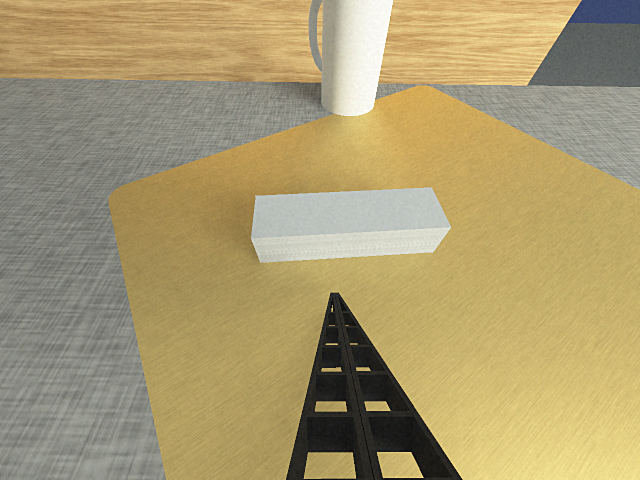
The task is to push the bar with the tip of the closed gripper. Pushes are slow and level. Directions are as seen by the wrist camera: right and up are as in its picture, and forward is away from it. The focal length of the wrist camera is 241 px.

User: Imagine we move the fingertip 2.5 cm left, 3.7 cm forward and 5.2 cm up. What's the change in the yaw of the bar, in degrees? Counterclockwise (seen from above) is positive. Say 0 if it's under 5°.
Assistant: -29

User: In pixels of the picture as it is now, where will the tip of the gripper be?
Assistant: (297, 215)

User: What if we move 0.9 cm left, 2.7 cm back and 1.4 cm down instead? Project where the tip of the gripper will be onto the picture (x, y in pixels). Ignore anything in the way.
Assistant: (319, 338)
